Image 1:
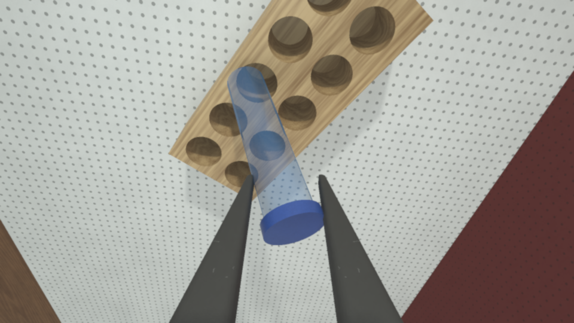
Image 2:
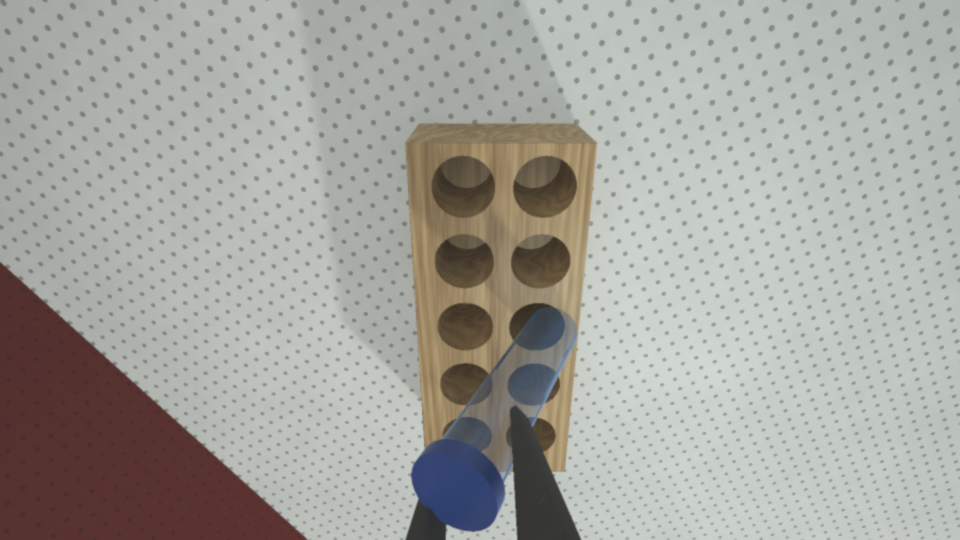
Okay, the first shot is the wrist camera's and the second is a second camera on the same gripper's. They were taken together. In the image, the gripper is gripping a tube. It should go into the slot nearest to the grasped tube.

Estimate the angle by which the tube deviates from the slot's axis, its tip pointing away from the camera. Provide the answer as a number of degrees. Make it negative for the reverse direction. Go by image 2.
8.5
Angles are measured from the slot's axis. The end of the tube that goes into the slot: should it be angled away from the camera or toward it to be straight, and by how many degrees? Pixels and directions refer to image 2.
Toward the camera, 8.5°
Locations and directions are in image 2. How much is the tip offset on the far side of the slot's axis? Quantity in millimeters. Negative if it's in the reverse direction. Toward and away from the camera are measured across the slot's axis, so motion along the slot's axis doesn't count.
-0.3
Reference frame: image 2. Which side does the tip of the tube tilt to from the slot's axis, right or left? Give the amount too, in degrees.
Right, 22.3°
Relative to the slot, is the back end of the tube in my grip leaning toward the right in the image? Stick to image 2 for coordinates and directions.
No
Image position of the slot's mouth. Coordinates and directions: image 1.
(256, 83)
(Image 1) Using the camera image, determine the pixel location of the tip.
(245, 81)
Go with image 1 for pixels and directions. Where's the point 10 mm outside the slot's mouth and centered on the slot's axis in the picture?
(255, 89)
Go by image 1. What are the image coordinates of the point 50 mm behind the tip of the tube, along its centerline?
(264, 139)
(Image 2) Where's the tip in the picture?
(553, 328)
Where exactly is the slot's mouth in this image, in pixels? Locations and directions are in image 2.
(536, 327)
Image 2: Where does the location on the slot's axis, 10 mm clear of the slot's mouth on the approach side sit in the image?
(539, 339)
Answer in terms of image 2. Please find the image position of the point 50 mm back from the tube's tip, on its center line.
(516, 389)
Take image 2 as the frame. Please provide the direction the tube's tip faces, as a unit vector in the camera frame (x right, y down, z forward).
[0.41, -0.34, 0.85]
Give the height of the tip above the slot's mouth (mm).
4.3 mm
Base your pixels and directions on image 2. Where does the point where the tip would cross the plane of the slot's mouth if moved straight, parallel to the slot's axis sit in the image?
(552, 323)
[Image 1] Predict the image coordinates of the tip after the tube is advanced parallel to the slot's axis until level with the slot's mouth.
(246, 79)
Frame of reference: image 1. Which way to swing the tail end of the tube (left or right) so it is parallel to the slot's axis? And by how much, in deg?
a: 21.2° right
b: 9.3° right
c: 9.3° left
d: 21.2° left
d
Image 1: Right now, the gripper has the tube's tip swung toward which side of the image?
Left
